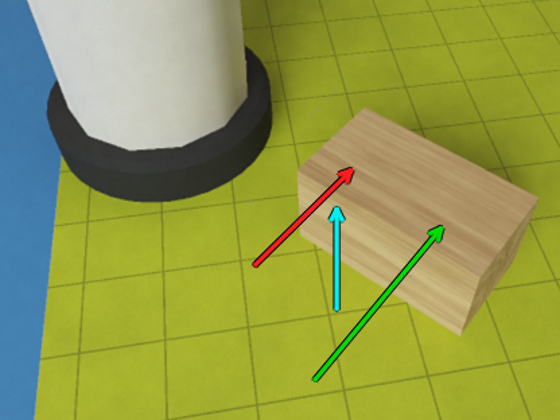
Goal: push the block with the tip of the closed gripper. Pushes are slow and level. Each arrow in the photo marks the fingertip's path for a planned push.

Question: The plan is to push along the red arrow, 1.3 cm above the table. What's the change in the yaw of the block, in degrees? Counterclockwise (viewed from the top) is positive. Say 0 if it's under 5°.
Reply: -43
